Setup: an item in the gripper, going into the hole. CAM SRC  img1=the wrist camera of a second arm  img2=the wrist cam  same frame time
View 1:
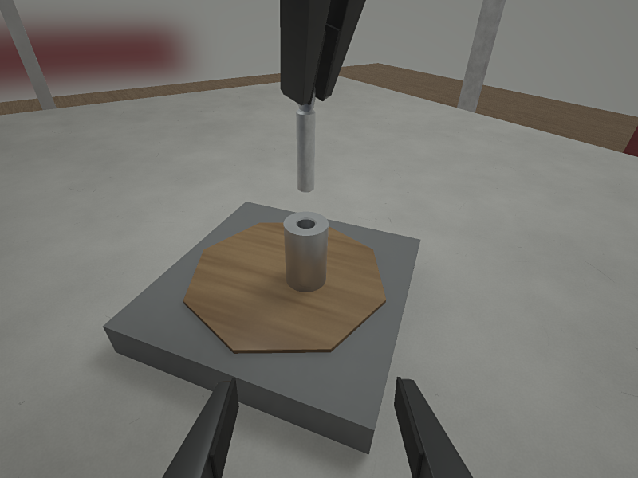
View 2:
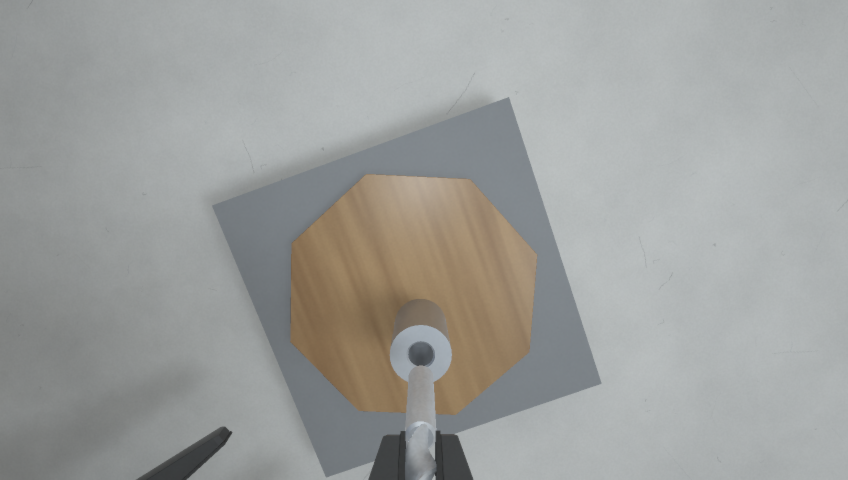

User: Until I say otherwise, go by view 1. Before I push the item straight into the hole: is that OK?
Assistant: Yes. It's lined up and straight, so push it straight in.
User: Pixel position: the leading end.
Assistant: [305, 189]
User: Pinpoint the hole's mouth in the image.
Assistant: [306, 223]
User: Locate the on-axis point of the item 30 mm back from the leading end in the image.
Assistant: [305, 114]
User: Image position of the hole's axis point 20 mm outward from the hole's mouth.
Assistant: [306, 181]
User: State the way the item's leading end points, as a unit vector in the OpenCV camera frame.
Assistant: [-0.02, 0.81, 0.58]
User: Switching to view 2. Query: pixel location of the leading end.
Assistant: [420, 376]
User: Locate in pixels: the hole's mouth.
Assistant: [420, 355]
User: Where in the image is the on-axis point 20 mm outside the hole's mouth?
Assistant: [421, 382]
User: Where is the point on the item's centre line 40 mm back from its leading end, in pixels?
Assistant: [420, 461]
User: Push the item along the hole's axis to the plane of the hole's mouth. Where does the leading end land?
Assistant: [420, 354]
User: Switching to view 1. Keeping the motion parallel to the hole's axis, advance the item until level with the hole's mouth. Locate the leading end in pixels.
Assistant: [305, 222]
